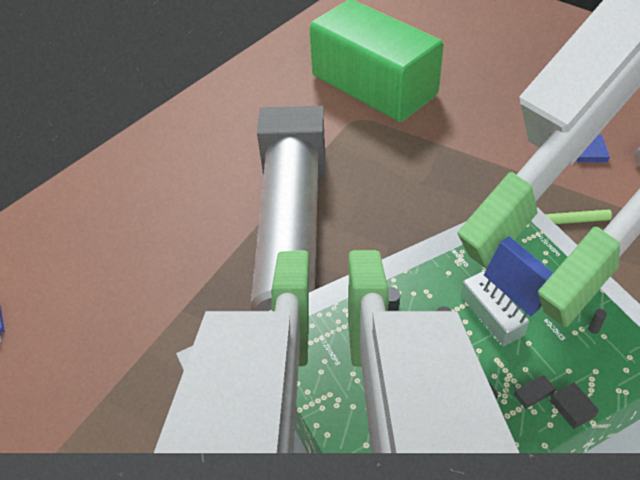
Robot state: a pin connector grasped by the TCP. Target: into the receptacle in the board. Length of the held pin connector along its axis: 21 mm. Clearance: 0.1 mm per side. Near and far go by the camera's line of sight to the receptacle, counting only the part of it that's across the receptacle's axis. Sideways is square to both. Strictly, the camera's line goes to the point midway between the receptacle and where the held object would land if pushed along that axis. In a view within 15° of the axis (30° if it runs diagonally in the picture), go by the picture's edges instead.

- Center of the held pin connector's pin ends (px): [502, 305]
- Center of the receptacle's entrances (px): [495, 299]
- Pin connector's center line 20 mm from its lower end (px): [529, 261]
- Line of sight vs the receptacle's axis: 37 deg
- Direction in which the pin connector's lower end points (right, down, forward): [-0.12, 0.62, 0.78]
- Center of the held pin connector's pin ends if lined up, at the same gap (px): [498, 287]
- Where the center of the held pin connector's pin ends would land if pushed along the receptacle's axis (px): [499, 318]
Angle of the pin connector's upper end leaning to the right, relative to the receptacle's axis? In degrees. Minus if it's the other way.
10
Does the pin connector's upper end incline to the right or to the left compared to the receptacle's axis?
Right
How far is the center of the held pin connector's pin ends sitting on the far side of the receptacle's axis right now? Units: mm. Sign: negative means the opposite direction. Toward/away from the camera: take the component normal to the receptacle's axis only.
-6
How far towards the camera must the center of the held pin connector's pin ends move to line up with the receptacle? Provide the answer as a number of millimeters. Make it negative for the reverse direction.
-6
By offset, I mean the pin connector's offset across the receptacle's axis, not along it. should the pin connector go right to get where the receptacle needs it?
no
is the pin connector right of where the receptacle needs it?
yes
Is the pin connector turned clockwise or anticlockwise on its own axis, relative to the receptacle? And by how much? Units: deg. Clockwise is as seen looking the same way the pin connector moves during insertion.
Anticlockwise, 13 deg
